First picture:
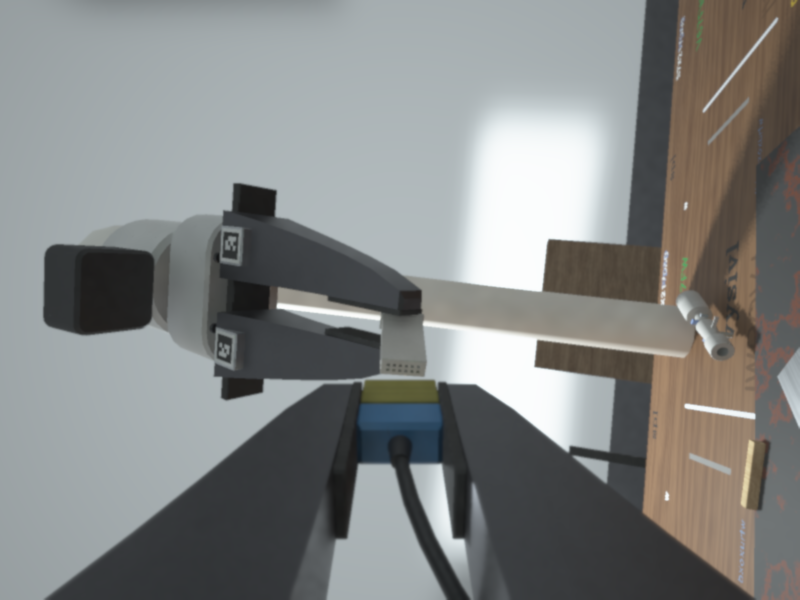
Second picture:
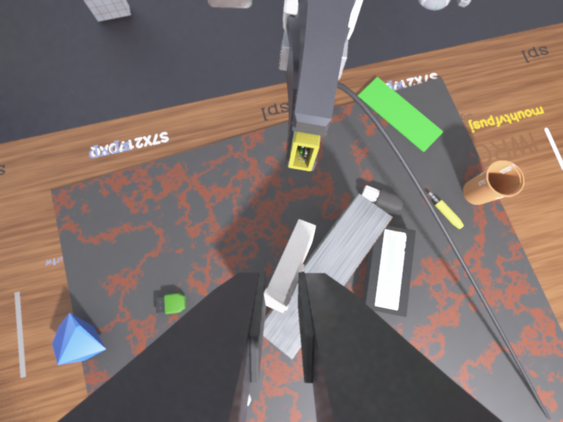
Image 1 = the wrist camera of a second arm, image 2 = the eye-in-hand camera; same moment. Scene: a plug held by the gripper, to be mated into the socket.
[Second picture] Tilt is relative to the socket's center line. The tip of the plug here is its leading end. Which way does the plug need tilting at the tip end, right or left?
Left
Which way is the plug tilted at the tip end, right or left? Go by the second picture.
Right
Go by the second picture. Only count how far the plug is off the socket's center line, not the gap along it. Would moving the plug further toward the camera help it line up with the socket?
Yes
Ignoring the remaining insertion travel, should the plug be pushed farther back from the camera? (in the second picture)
No.
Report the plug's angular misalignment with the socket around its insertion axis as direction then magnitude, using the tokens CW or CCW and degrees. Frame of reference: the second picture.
CCW 6
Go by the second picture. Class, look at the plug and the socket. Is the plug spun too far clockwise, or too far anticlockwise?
anticlockwise
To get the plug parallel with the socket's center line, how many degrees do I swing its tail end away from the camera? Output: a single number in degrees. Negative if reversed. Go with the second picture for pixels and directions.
+3
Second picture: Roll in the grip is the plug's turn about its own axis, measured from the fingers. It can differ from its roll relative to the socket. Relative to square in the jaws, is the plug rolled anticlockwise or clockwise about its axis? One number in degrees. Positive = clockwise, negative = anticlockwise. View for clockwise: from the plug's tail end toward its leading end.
+1
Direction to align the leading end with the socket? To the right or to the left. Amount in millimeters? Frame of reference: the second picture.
4.6 mm left
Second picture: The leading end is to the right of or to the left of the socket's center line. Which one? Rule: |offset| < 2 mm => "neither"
Right
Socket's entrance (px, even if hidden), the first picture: x=400, y=397
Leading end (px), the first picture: x=403, y=368
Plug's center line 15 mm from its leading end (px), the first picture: x=402, y=342
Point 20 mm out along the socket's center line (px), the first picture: x=400, y=368
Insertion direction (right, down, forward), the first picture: [0.00, 0.24, -0.97]
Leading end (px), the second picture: x=305, y=230
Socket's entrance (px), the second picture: x=303, y=157
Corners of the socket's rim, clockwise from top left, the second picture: x=297, y=145, x=314, y=148, x=308, y=168, x=292, y=166
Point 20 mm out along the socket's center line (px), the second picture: x=297, y=199
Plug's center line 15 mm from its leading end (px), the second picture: x=290, y=265
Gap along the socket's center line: 32.0 mm
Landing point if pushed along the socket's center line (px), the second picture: x=313, y=160
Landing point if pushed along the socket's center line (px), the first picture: x=403, y=413
